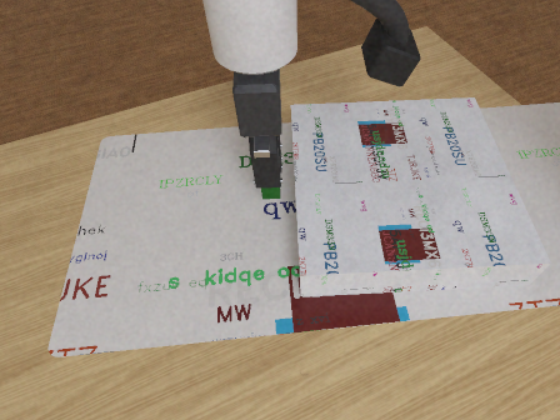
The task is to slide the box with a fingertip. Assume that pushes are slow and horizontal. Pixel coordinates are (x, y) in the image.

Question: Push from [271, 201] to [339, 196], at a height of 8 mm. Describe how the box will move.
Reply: It slides along with almost no turn.
